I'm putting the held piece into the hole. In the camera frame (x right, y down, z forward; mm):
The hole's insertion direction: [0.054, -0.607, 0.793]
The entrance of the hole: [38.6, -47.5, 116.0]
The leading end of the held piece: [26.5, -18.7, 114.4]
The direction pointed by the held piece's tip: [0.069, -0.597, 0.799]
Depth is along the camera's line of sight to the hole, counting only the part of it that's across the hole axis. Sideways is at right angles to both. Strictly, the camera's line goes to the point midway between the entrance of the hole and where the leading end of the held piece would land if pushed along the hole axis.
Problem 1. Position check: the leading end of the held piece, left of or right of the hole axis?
Left
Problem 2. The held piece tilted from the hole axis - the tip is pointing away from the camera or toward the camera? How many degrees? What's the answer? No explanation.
Away, 1°
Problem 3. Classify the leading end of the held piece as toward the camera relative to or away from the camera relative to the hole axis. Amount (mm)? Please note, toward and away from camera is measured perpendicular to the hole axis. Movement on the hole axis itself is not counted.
Away, 13 mm
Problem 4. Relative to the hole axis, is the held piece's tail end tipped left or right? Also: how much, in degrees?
0°
